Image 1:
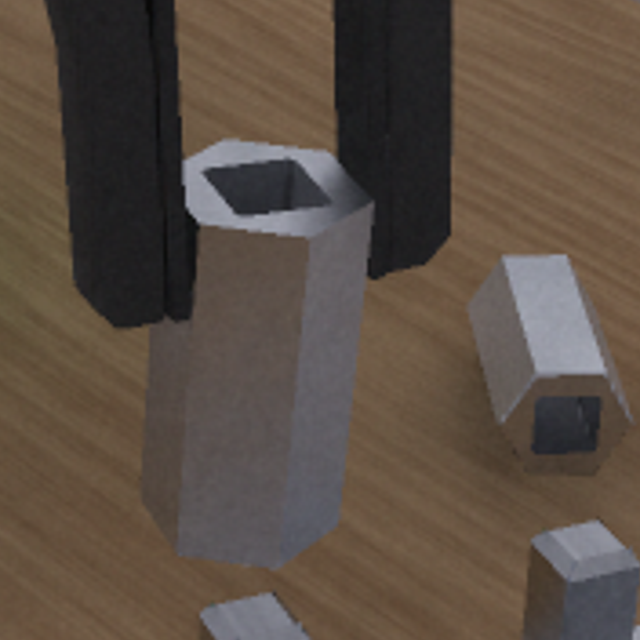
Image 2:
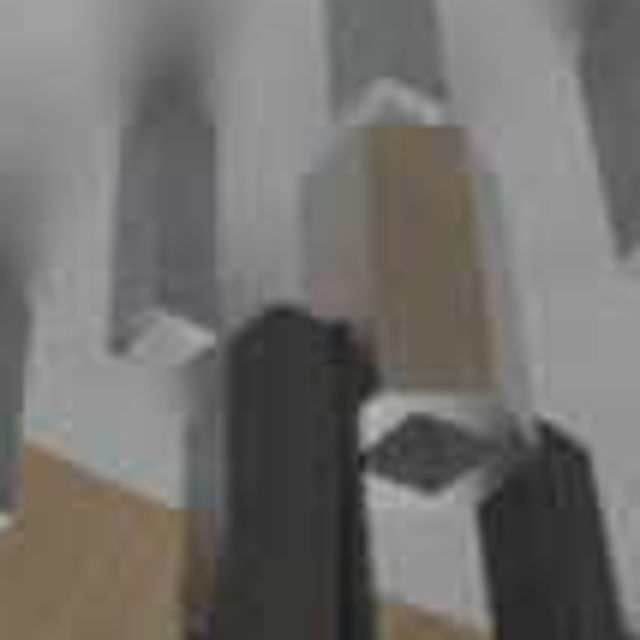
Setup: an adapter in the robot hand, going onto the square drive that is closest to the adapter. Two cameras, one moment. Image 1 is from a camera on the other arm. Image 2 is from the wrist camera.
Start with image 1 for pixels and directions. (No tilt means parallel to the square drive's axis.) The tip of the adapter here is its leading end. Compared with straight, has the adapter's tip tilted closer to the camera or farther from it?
Farther from the camera.
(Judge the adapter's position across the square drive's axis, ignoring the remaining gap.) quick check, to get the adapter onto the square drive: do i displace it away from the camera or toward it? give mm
toward the camera, 1 mm
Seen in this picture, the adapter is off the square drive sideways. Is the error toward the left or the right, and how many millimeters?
Toward the left, 1 mm
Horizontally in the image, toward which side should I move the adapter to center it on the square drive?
The right.
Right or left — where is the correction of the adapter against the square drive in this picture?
Right
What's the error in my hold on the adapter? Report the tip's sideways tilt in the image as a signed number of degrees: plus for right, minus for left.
-3°
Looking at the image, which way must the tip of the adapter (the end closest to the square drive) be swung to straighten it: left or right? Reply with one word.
right
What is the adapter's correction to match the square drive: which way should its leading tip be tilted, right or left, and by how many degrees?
Right, 3 degrees
